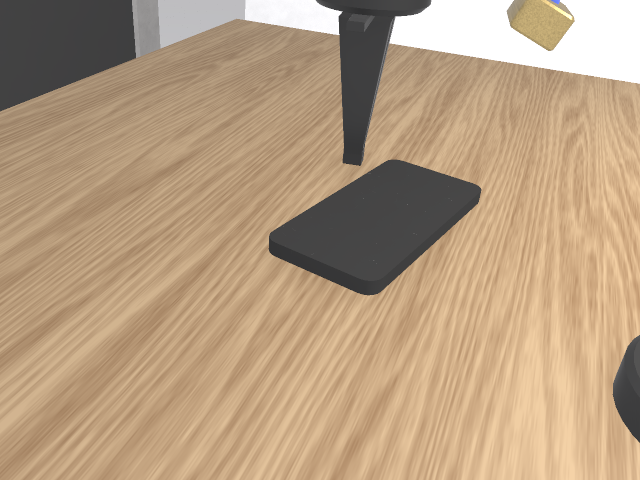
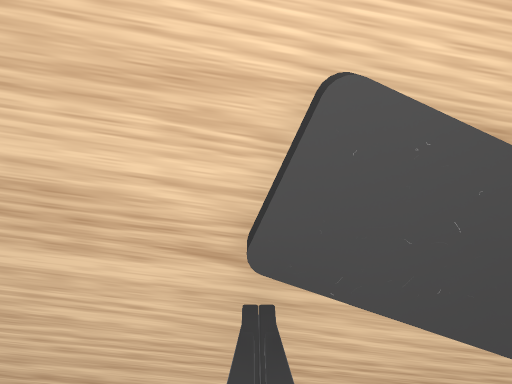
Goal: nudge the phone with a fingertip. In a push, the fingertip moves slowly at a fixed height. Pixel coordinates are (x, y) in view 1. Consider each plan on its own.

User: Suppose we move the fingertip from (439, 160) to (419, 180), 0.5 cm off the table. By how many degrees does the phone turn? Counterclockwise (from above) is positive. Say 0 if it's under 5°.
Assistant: 0

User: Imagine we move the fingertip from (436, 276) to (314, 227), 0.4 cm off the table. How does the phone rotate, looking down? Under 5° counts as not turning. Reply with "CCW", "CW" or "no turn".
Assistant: CW

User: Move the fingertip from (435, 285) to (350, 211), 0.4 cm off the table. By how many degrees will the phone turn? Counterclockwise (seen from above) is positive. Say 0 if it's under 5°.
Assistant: -33

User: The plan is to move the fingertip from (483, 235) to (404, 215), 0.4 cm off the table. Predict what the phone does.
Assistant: It slides, and turns counterclockwise by about 15° (seen from above).

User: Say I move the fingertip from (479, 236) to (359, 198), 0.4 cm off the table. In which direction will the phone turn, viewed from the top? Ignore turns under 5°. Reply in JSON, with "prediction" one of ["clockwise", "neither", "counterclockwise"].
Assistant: {"prediction": "counterclockwise"}

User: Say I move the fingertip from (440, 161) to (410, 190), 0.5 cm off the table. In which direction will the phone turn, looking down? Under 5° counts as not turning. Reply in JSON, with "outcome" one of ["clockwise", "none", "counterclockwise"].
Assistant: {"outcome": "none"}

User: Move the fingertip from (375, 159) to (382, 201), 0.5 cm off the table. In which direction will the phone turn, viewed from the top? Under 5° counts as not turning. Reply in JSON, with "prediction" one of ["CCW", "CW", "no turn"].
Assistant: {"prediction": "CW"}

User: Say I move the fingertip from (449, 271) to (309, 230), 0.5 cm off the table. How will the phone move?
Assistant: It slides, and turns clockwise by about 40° (seen from above).

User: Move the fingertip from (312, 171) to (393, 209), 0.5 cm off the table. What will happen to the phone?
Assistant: It slides, and turns clockwise by about 15° (seen from above).
